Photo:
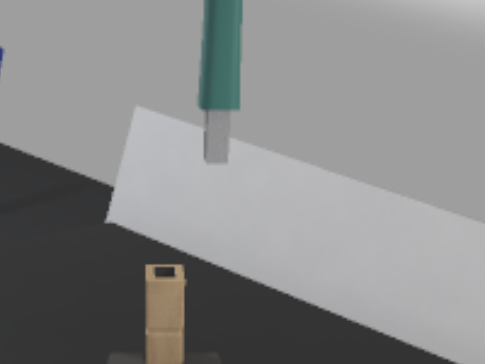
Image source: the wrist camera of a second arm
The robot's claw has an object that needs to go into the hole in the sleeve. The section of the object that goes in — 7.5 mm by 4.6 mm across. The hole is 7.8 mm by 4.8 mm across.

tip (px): (215, 160)
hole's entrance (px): (164, 272)
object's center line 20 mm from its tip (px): (220, 60)
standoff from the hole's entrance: 26 mm
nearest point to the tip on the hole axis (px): (166, 159)
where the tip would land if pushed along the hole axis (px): (210, 275)

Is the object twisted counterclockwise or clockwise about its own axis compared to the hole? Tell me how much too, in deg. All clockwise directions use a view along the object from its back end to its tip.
Hard to tell from this view: somewhere between 14.0° clockwise and 19.0° counterclockwise. I'd look again from closer, or from another side.

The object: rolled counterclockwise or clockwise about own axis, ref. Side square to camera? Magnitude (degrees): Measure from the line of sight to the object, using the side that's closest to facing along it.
Hard to tell from this view: somewhere between 10.0° clockwise and 23.0° counterclockwise. I'd look again from closer, or from another side.

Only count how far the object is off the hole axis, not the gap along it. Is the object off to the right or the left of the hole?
It's off to the right.
